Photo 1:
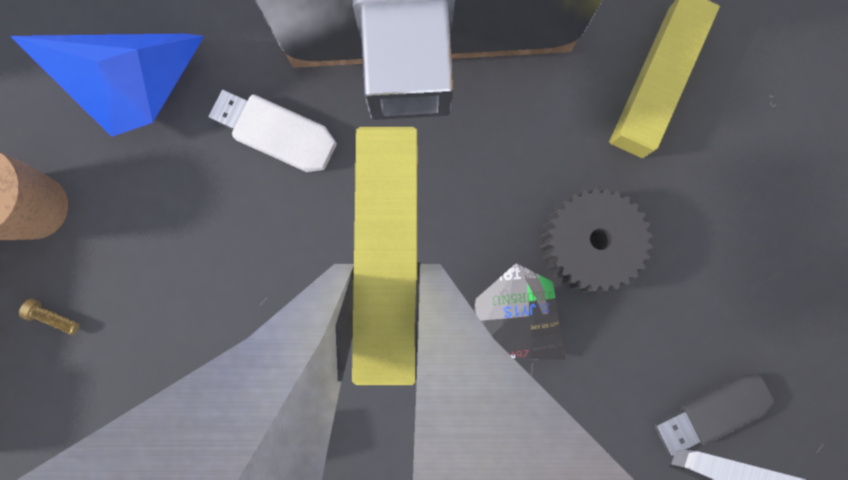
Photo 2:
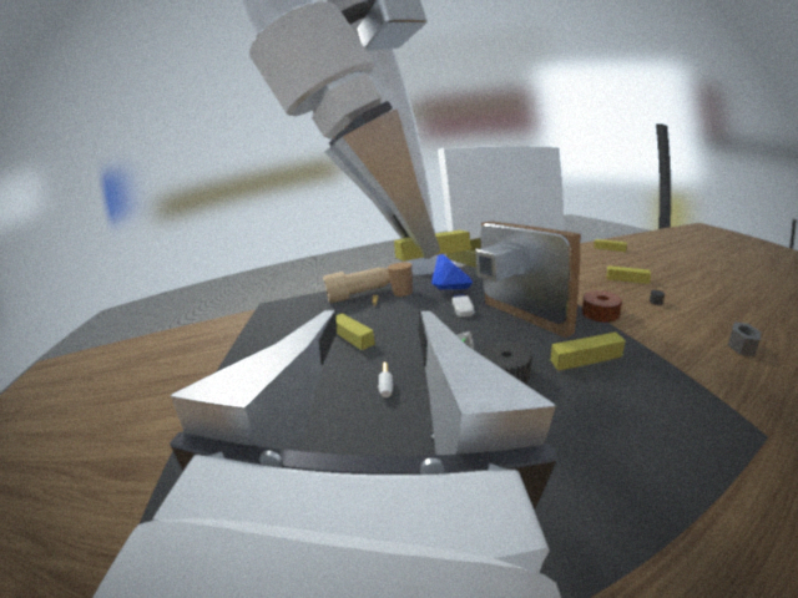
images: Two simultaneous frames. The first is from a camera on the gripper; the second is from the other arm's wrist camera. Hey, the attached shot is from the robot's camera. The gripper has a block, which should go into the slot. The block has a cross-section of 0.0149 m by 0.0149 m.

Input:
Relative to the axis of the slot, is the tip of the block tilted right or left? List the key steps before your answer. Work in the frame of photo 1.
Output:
Tip at (388, 135)
50 mm back along its center line: (386, 330)
If it were straight, that would be at (398, 330)
The difference has a component of 12.1 px left
At about 4.03 px/mm, that's 12.1 / 4.03 = 3.0 mm
Its rear end leans asin(3.0 / 50) = 3° that way, so its tip points right
=> Right

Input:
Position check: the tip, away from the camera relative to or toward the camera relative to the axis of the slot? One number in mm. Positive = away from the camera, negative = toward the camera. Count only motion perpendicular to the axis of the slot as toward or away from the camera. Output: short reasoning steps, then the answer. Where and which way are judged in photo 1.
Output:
Photo 1: tip at (388, 135), slot at (409, 106)
Photo 2: tip at (465, 239), slot at (485, 265)
Let g be the gap along the axis, d the offset away from photo 1's camera, and s the offset to the right in photo 1
s ≈ -6.5 mm
In photo 1 it looks 7.1 mm out along the axis: 0.95 g + 0.3 d + 0.01 s = 7.1
In photo 2 it looks -26.3 mm across the axis (down is positive): 0.92 d + 0.39 s = -26.3
Solving: g = 15.7 mm, d = -25.8 mm
=> -25.8

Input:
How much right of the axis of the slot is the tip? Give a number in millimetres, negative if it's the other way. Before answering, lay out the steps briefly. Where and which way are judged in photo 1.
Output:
Tip at (388, 135), slot at (409, 106)
Gap along the axis ≈ 15.5 mm
Pushed straight in, it lands at (385, 77)
Its miss has a component of 23.2 px left
Scale that way ≈ 3.56 px/mm
Offset = 23.2 / 3.56 = 6.5 mm
=> -6.5

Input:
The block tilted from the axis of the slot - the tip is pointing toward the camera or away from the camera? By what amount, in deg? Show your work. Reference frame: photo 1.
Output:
If it were straight, the block would be seen about 75° from end-on
It's seen about 72° from end-on
Its rear end leans 75 - 72 = 3° toward the camera, so its tip points away from the camera
=> Away, 3 deg
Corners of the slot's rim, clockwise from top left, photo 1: (379, 98), (438, 95), (437, 112), (383, 116)
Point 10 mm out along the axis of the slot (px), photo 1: (411, 138)
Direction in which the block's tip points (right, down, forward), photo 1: [0.00, -0.99, 0.16]
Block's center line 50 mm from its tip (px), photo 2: (412, 248)
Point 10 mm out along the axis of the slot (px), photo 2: (476, 268)
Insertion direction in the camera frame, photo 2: [0.88, -0.27, 0.38]
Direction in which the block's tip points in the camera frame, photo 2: [0.92, -0.22, 0.34]
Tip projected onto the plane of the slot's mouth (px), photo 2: (479, 236)

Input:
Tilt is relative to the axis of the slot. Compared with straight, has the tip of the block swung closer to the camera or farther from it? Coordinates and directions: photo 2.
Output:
closer

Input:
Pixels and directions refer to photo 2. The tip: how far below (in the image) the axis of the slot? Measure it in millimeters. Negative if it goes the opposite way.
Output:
-26.5

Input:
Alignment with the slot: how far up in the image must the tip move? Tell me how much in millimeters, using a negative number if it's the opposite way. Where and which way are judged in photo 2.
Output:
-26.5
